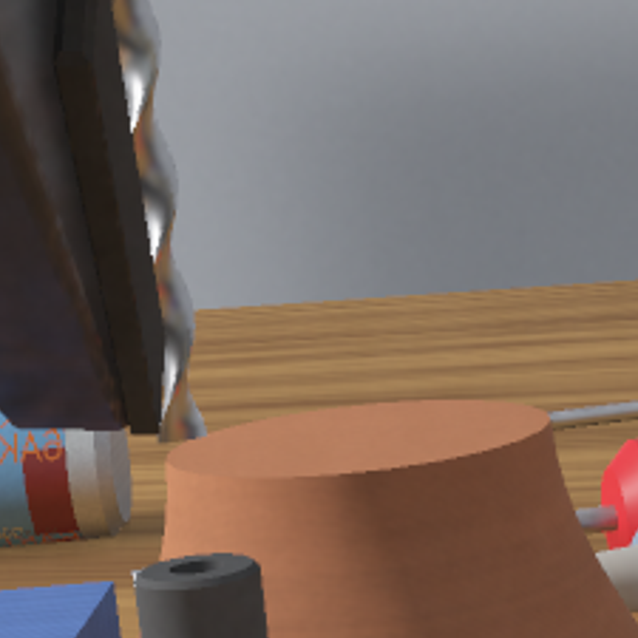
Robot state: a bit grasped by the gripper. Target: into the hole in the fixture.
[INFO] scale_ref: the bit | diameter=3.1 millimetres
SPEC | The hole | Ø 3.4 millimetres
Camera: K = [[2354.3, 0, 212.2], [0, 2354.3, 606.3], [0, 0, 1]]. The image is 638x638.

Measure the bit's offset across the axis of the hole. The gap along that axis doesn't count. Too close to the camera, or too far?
Too close.
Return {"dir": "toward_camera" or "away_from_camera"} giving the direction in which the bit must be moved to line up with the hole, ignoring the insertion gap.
{"dir": "away_from_camera"}
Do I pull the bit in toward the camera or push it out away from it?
Push it out away from the camera, 3.6 mm.
